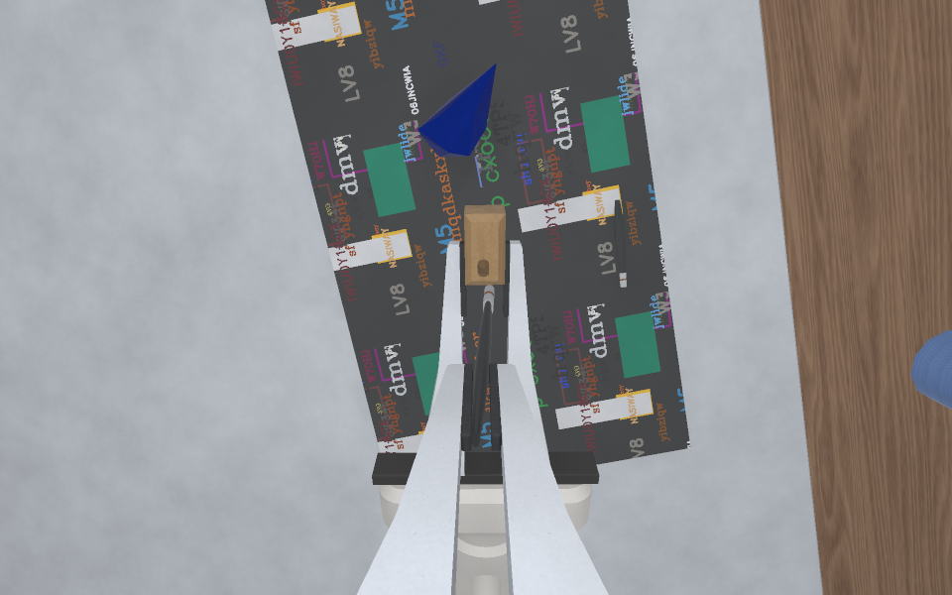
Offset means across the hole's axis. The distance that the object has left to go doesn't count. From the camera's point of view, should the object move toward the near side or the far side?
Toward the near side.
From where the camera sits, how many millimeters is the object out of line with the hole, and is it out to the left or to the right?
1.8 mm, to the right
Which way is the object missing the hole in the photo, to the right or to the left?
It's missing it to the right.
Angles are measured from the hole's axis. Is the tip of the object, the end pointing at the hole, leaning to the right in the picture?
Yes
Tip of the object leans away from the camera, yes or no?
No
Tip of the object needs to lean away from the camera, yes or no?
Yes
